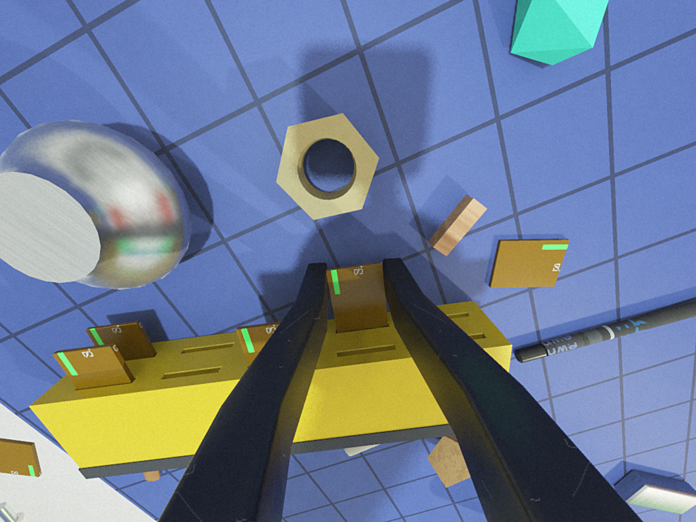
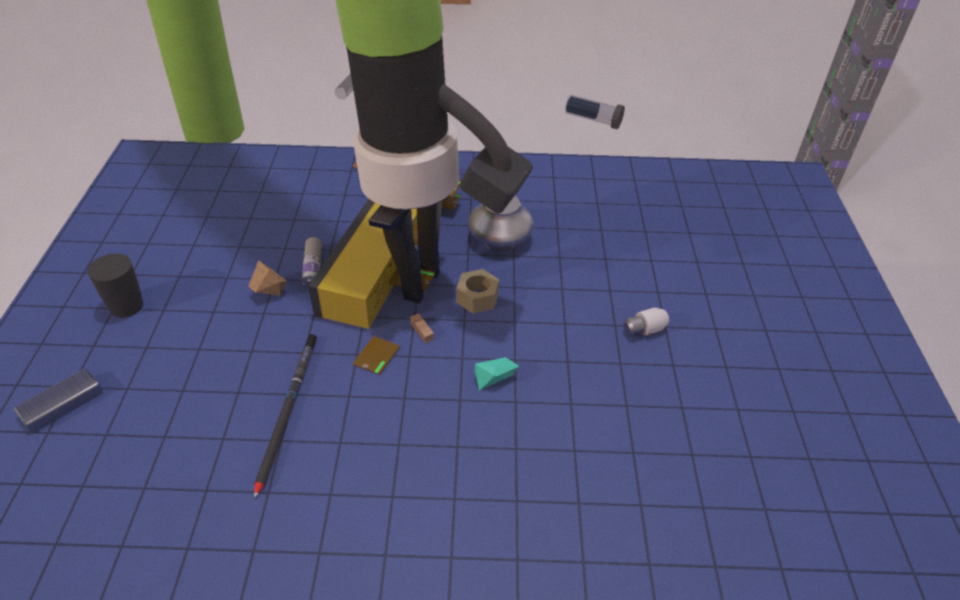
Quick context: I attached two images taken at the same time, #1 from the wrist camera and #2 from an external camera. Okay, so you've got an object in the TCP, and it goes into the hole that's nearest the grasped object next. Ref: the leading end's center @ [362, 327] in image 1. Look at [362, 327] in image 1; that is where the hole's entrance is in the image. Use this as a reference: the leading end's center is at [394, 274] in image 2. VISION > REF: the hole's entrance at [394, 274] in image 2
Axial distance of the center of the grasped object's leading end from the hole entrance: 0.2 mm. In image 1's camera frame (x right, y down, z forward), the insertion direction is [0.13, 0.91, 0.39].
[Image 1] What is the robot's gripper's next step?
It's lined up and straight, so slide it straight in.

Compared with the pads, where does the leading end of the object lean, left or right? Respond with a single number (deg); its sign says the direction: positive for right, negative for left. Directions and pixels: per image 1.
5
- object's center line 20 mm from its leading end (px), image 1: [357, 290]
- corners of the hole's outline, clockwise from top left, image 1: [336, 329], [387, 322], [388, 326], [336, 333]
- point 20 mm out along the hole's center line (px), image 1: [357, 291]
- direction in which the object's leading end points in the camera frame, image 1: [0.13, 0.91, 0.39]
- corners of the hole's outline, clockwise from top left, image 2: [399, 263], [399, 266], [389, 284], [388, 282]
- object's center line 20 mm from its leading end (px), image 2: [416, 279]
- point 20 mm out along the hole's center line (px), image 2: [416, 279]
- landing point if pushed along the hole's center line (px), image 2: [394, 274]
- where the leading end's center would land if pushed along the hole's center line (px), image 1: [362, 327]

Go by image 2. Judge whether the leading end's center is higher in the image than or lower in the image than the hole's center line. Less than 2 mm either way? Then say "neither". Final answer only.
neither

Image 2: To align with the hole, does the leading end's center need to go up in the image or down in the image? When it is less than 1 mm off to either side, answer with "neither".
neither
